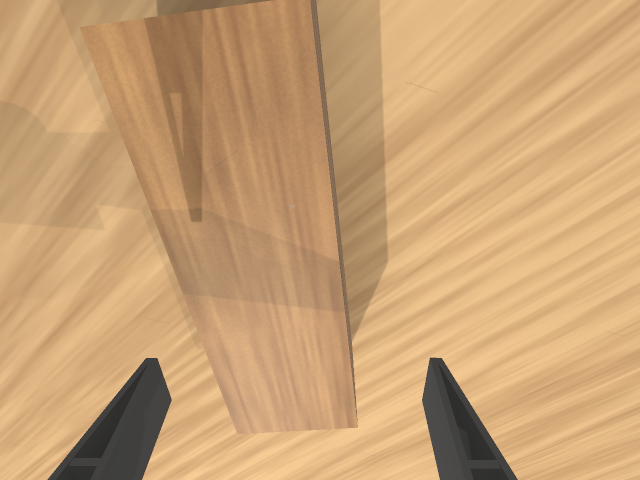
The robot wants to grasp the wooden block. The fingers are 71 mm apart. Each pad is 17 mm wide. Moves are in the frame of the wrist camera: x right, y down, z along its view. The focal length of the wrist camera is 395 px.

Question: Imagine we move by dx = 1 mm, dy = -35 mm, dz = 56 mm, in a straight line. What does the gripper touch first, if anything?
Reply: The wooden block

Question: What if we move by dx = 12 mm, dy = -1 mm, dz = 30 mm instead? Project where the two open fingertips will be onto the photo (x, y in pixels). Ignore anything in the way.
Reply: (233, 346) and (436, 346)

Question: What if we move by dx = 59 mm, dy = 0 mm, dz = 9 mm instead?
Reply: (375, 368) and (618, 368)

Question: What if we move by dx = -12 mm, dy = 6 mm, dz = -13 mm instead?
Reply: (92, 421) and (388, 422)

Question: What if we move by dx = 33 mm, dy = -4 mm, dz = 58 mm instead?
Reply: (296, 321) and (466, 320)

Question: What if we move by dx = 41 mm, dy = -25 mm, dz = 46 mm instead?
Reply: (315, 273) and (499, 272)

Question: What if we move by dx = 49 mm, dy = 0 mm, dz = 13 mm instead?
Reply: (340, 365) and (576, 364)

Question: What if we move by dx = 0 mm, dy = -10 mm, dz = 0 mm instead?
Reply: (165, 342) and (425, 342)

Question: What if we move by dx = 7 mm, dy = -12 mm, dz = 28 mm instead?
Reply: (216, 316) and (422, 316)
